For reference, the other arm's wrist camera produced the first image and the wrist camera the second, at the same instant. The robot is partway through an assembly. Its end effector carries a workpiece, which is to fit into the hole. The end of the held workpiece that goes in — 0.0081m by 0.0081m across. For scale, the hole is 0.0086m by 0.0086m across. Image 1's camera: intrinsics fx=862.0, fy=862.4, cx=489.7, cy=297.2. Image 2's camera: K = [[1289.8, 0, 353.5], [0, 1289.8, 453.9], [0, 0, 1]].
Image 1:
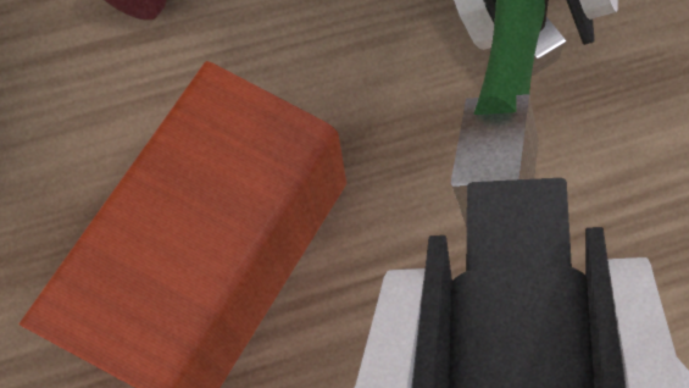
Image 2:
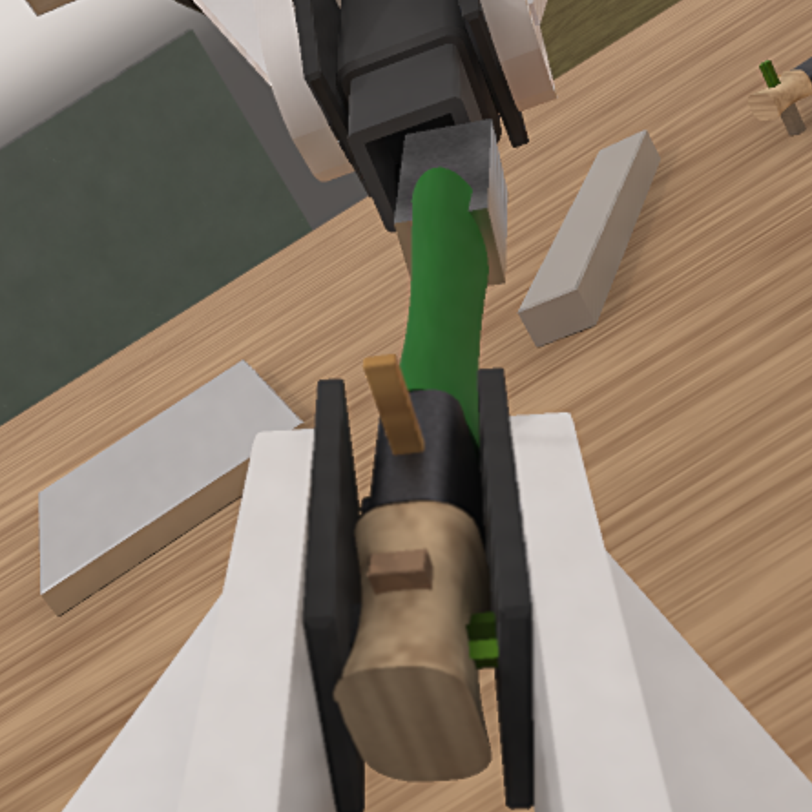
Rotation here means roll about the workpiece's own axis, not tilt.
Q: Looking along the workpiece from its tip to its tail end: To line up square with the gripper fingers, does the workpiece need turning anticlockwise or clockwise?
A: Anticlockwise
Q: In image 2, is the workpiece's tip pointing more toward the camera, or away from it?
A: Away
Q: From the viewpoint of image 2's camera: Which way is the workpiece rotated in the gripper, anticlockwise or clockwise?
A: Anticlockwise
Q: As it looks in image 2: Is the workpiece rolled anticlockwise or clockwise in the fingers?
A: Anticlockwise
